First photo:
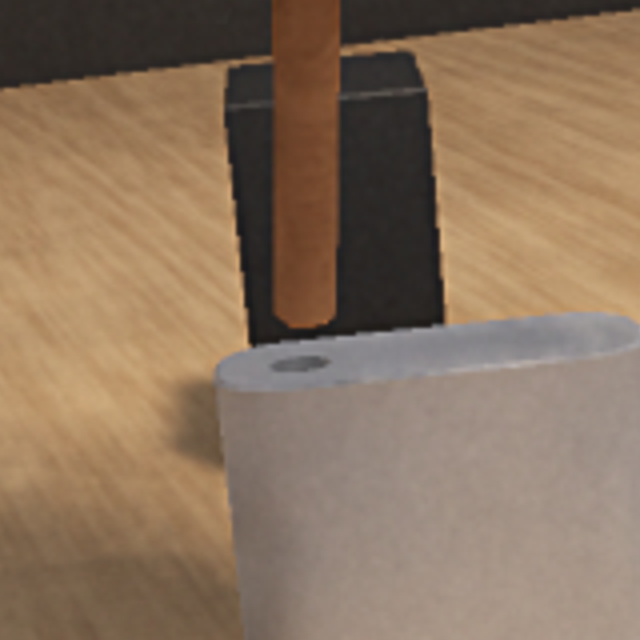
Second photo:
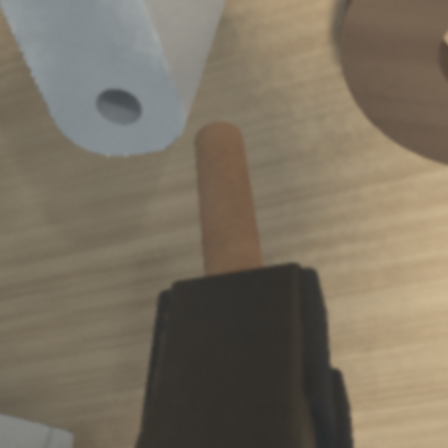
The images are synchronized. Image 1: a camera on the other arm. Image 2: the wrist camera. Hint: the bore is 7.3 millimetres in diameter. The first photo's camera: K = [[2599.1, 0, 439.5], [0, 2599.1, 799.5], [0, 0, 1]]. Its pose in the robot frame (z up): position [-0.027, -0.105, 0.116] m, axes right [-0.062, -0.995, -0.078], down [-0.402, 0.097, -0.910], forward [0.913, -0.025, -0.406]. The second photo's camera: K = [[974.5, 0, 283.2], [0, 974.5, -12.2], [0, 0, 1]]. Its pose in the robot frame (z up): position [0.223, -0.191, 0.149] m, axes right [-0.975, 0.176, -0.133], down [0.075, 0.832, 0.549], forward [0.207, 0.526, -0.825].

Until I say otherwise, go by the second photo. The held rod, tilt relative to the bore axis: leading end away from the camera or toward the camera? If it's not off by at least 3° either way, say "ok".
Away

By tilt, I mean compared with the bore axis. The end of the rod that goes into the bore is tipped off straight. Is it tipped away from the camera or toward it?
away

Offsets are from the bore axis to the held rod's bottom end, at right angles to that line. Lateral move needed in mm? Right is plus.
-15.4 mm

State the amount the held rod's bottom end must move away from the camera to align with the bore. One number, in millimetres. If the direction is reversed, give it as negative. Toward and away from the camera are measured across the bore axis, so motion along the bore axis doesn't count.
10.0

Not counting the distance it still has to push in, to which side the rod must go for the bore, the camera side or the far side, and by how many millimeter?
To the far side, 10.0 mm.

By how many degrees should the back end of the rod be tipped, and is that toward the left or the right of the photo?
11°, toward the left.
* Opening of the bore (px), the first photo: (299,364)
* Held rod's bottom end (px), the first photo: (305,316)
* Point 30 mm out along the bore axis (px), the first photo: (273,110)
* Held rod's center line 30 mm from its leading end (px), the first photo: (306,62)
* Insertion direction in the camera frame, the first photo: [0.08, 0.91, 0.41]
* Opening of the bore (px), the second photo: (118,106)
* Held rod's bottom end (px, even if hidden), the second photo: (218,138)
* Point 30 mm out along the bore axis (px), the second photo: (55,257)
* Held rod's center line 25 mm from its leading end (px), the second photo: (232,257)
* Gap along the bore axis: 10.1 mm
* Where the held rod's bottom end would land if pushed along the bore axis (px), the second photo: (231,93)
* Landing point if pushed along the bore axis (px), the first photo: (313,403)
